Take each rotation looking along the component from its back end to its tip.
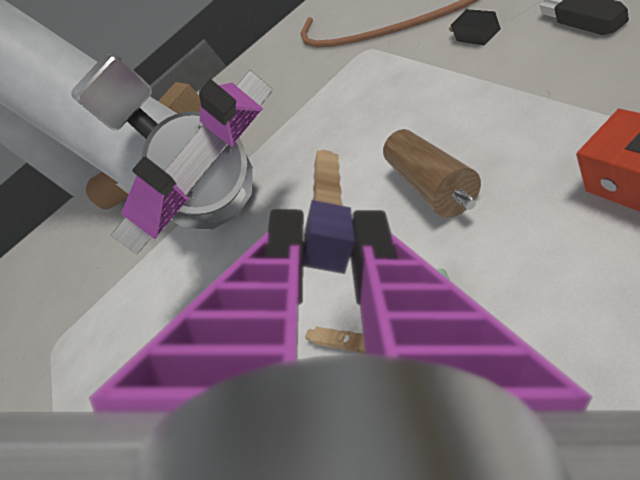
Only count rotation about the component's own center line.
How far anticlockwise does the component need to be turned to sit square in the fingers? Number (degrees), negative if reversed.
10.8
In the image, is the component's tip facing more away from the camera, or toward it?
away
